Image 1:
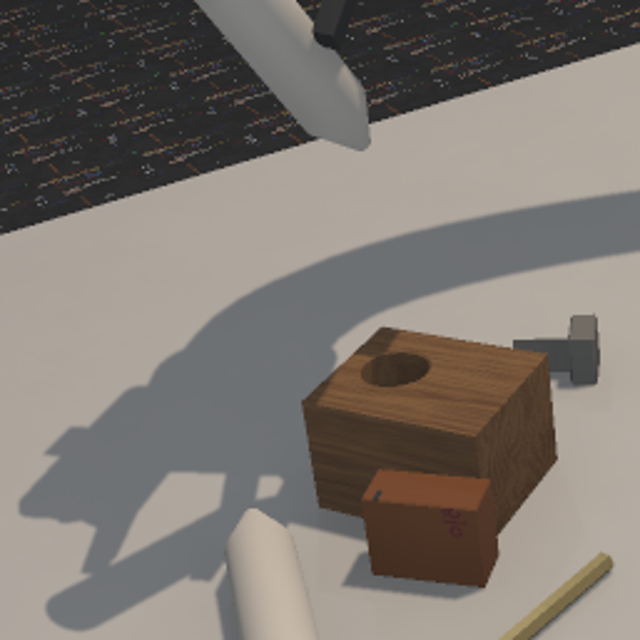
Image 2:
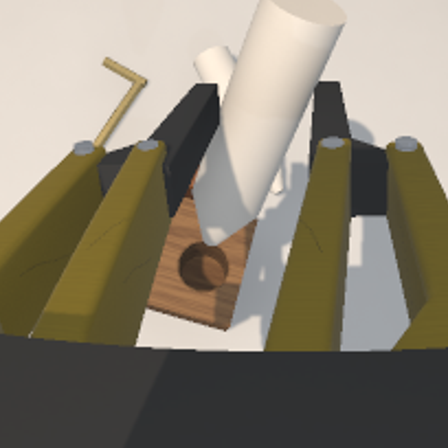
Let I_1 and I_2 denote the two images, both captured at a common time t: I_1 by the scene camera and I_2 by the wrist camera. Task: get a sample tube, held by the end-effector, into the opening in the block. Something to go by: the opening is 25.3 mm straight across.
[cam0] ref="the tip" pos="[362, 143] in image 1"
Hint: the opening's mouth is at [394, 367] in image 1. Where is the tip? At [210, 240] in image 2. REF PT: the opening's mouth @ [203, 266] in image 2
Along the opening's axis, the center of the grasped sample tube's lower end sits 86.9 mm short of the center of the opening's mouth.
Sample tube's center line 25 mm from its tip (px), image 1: [328, 101]
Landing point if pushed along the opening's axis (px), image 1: [393, 362]
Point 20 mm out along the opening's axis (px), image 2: [204, 259]
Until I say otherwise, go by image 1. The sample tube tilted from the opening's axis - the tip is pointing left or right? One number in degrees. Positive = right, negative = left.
22
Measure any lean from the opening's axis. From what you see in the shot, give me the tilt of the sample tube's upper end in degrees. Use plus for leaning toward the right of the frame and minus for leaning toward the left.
-22°
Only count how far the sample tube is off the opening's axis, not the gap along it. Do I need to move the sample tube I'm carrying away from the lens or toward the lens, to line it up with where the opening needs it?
I need to move it toward the lens.
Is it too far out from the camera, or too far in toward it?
Too far out from the camera, 4 mm.
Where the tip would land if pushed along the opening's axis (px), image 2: [206, 273]
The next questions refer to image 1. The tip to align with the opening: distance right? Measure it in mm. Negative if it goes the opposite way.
0
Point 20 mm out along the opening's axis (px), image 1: [388, 319]
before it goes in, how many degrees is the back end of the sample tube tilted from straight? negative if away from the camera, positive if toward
+27°
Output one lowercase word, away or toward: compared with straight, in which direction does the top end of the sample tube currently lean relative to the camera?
toward
